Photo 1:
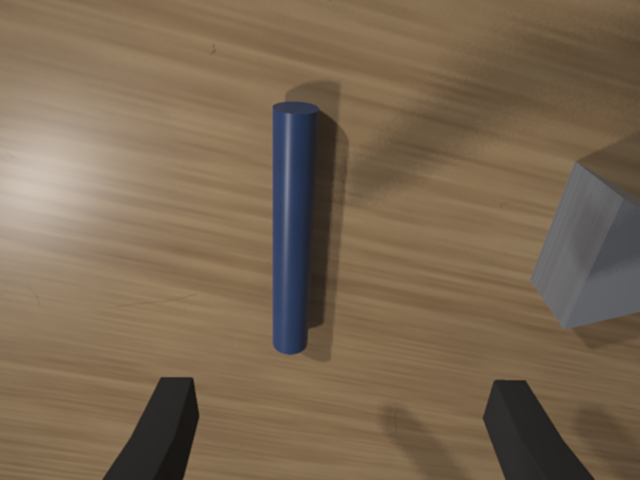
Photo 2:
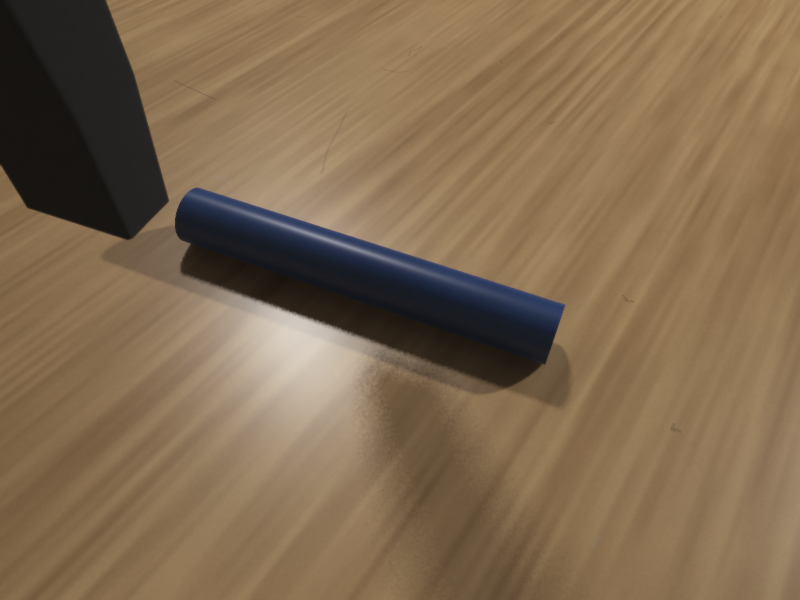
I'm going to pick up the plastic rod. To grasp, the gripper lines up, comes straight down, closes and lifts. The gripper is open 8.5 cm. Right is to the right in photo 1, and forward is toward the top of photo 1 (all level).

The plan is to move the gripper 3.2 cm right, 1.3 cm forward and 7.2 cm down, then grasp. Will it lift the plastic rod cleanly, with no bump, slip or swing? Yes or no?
No

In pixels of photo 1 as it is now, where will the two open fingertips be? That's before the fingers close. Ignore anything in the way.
(309, 233) and (515, 236)
